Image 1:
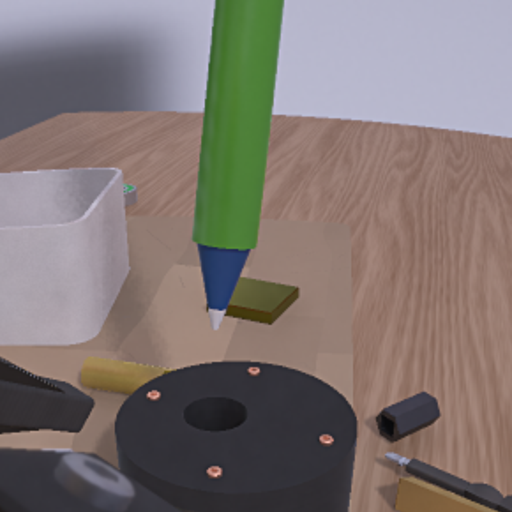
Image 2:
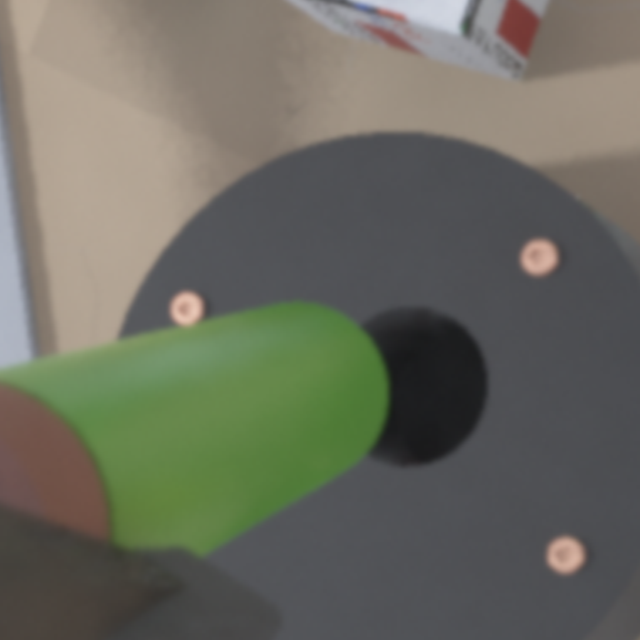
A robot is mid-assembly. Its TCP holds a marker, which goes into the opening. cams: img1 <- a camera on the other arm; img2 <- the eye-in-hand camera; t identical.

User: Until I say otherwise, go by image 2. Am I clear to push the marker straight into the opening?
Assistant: No. Tilt the marker's back end 8° up in the image and 9° away from the camera, pivoting on its leading end. Shift the marker 1.7 mm away from the camera. Then slide it straight in.
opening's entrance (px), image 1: (215, 413)
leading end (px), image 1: (214, 328)
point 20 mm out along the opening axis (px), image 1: (214, 354)
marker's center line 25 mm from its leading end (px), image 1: (224, 242)
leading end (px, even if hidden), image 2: (348, 372)
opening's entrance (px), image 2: (408, 386)
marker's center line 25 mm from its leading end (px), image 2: (296, 393)
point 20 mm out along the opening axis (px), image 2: (356, 371)
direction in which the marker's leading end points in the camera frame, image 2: [0.34, -0.14, 0.93]
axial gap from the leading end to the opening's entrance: 27.3 mm
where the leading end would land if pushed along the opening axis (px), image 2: (420, 393)
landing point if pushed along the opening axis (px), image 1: (216, 410)

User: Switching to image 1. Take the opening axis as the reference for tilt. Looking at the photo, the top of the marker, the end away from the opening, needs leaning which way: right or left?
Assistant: left
